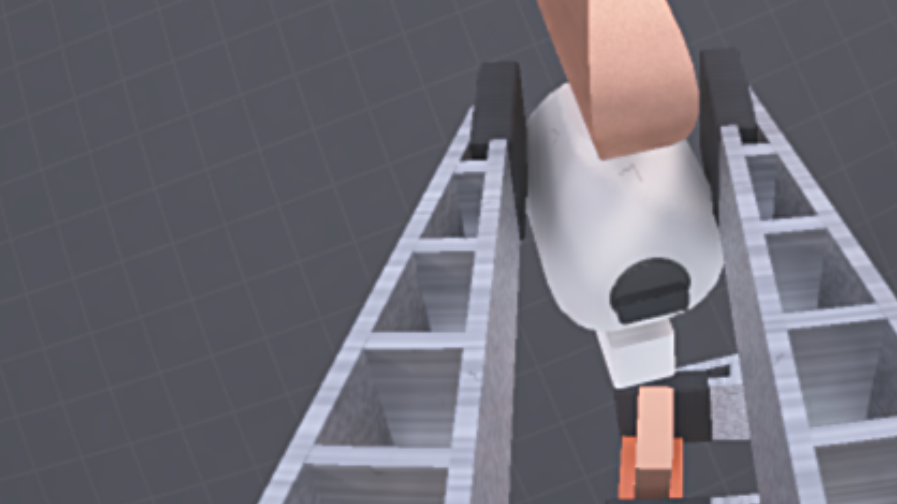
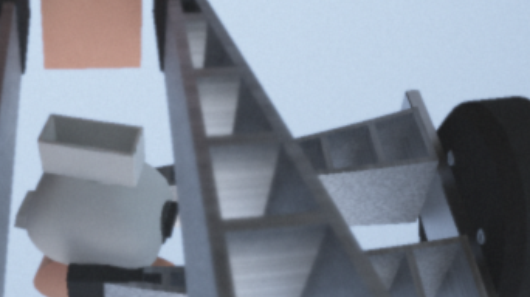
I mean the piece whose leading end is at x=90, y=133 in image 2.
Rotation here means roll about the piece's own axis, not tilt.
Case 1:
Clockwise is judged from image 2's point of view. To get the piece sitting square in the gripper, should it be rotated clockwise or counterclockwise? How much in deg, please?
counterclockwise, 13 deg

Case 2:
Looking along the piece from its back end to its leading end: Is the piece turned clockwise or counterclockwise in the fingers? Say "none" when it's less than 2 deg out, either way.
counterclockwise

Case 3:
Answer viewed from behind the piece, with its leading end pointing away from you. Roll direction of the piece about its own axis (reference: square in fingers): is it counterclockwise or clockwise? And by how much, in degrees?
counterclockwise, 13 deg
